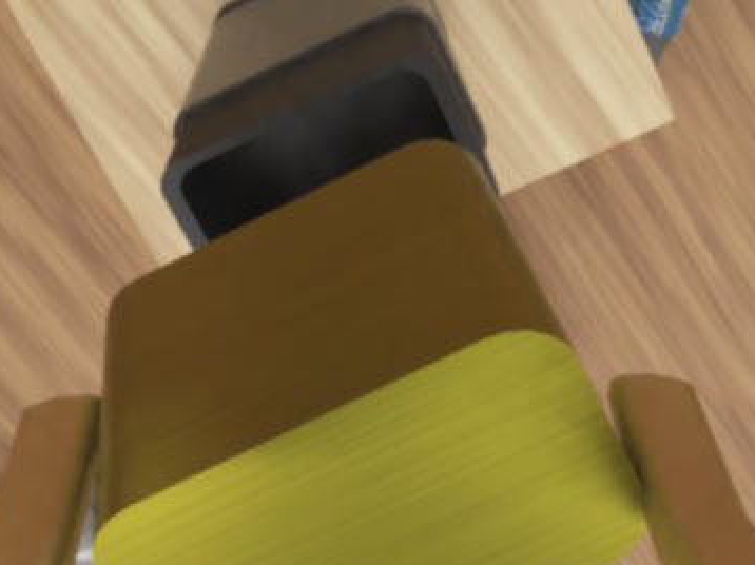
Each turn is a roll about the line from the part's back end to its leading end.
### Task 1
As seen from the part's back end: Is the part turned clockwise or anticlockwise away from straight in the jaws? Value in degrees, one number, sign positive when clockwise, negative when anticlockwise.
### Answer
-24
